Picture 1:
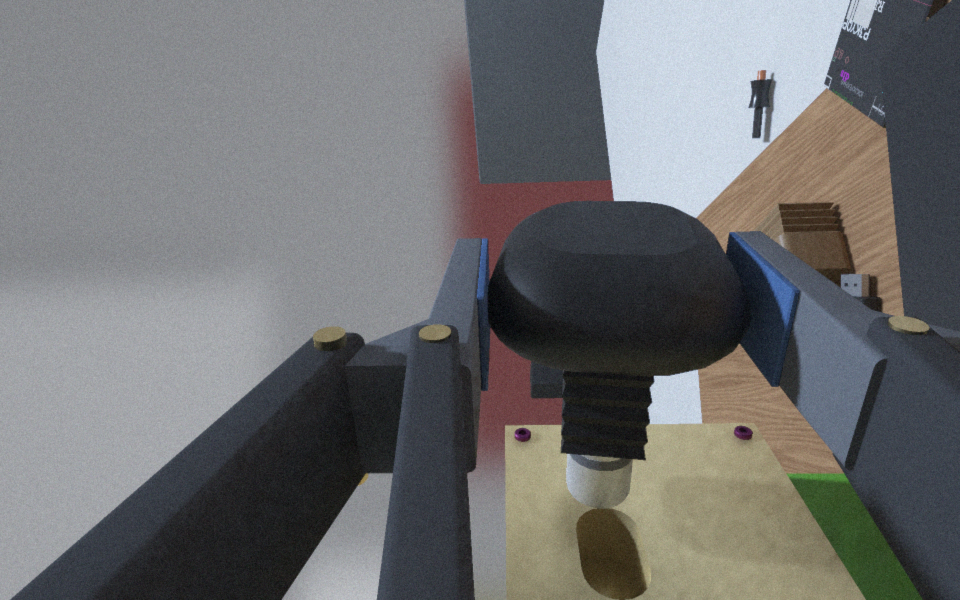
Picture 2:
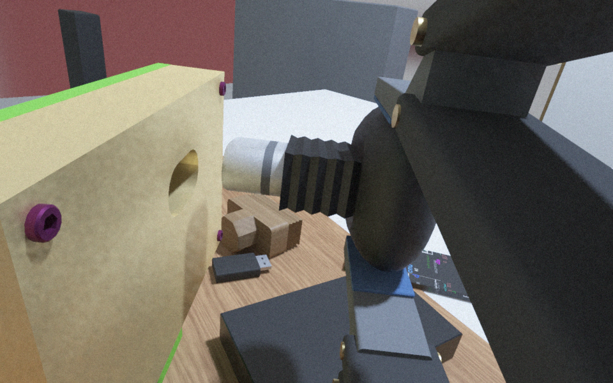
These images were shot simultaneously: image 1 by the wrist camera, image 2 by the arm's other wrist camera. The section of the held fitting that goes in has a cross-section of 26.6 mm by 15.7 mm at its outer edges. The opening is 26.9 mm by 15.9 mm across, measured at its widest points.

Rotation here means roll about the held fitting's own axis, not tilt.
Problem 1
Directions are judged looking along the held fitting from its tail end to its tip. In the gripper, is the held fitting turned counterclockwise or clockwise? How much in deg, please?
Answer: Clockwise, 8 deg
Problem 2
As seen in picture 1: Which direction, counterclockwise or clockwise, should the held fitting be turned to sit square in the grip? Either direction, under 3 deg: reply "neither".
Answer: Counterclockwise
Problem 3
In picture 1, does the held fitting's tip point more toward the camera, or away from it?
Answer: Away
